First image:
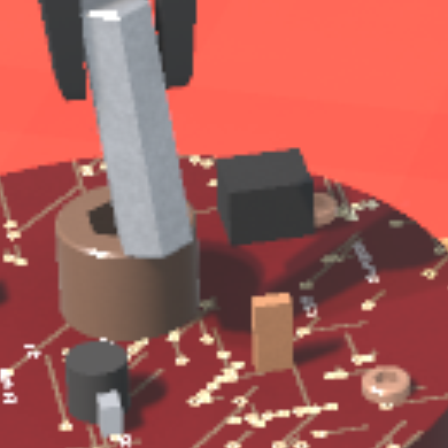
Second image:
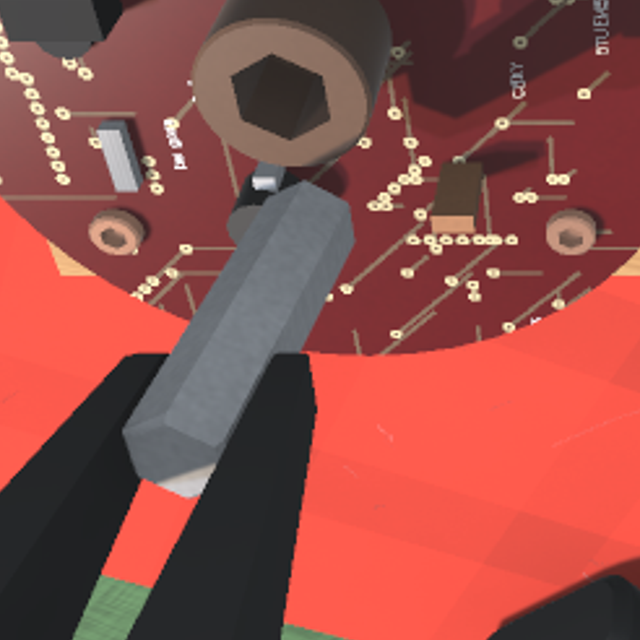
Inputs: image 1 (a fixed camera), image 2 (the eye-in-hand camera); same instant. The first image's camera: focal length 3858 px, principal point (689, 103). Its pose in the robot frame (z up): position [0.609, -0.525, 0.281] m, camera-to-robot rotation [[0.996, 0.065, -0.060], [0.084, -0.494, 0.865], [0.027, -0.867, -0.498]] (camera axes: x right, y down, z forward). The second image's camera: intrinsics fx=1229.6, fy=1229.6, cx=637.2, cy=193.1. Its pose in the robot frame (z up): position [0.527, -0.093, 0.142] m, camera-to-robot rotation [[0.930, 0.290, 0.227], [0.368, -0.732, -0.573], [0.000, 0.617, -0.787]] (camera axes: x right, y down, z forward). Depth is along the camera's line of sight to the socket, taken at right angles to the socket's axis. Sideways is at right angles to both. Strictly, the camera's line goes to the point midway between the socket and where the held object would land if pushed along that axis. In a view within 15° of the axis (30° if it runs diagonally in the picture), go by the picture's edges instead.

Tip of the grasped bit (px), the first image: (156, 242)
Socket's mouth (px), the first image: (125, 217)
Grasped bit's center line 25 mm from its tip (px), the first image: (119, 41)
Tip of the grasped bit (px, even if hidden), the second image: (313, 216)
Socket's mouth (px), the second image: (281, 98)
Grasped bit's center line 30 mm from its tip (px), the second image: (178, 458)
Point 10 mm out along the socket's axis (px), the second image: (253, 166)
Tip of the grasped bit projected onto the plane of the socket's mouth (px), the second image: (320, 195)
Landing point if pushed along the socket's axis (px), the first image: (157, 266)
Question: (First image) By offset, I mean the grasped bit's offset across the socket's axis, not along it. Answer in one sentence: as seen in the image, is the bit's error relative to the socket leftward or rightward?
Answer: Its error is rightward.
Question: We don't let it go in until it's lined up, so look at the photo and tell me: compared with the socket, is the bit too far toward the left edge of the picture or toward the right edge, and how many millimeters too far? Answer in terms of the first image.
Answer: Toward the right edge, 3.2 mm
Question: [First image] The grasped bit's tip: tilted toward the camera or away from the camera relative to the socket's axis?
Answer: Toward
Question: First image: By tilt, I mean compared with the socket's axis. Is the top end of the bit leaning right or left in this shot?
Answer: Left.
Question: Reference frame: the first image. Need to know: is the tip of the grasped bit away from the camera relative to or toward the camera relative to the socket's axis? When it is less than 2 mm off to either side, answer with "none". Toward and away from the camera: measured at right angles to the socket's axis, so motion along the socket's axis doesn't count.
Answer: Toward
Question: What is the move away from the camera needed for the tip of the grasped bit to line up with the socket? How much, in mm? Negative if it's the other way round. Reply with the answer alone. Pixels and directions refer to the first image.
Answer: 10.6
